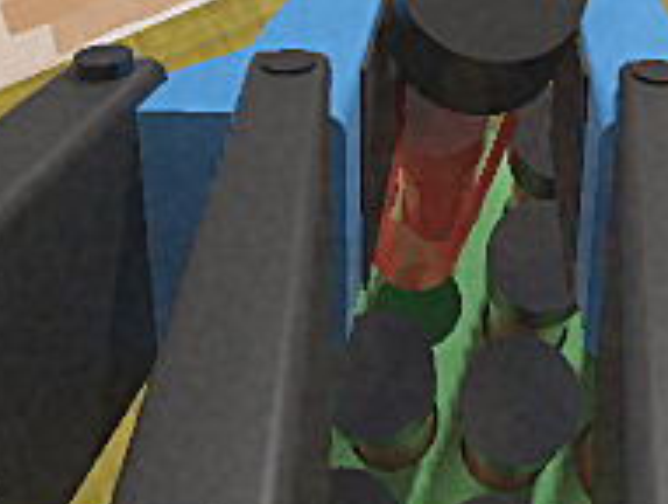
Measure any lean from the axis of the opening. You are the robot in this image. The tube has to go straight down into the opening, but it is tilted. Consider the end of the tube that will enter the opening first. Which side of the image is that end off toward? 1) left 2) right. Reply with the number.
1

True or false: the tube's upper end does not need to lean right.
true

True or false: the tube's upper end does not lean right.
false
